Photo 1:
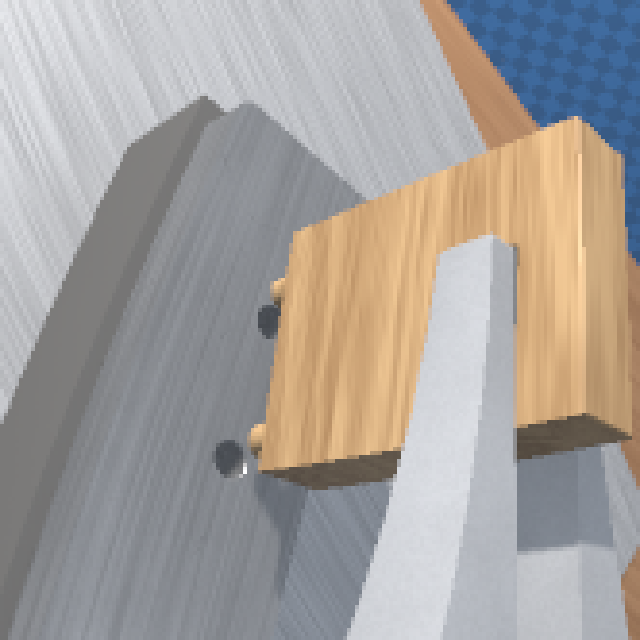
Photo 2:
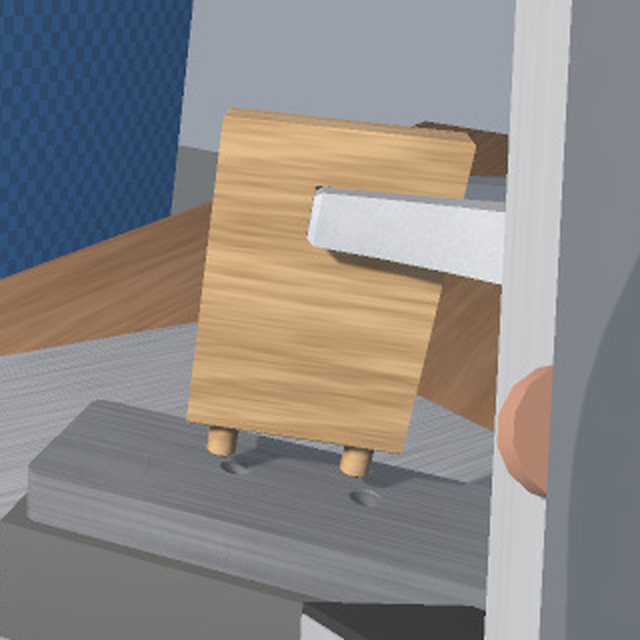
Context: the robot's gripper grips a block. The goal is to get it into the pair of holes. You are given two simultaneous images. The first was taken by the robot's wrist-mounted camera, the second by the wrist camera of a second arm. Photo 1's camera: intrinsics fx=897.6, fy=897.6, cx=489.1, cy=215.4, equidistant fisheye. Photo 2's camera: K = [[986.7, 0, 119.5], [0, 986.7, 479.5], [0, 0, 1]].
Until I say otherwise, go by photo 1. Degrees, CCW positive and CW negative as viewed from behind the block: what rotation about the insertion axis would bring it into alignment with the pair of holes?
-9°
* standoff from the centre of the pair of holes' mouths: 4.4 mm
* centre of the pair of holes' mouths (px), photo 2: (300, 482)
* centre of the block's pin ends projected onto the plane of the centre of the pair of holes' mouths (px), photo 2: (283, 478)

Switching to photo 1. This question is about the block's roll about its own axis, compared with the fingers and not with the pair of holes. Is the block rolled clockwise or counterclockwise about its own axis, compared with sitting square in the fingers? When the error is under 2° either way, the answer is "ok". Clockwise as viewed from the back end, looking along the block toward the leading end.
ok
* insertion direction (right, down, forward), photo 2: [-0.08, 0.87, 0.49]
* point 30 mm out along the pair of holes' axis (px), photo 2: (324, 358)
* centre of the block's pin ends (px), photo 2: (286, 461)
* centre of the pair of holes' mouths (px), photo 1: (252, 388)
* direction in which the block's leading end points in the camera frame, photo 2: [-0.08, 0.87, 0.48]

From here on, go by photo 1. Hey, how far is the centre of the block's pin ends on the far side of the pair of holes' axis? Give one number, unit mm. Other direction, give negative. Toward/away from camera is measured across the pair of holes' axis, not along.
2.2

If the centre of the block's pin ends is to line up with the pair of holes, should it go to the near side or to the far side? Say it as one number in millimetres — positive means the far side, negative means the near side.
-2.2
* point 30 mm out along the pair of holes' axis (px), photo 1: (362, 359)

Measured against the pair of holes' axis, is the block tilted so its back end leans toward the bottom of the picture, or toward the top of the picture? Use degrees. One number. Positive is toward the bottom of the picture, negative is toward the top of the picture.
0
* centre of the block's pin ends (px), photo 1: (270, 367)
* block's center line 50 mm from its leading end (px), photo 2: (326, 240)
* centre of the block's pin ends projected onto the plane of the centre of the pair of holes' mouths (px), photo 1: (256, 371)

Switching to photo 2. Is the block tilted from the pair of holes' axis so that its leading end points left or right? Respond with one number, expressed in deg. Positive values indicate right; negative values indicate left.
0

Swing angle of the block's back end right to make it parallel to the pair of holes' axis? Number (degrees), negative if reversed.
0
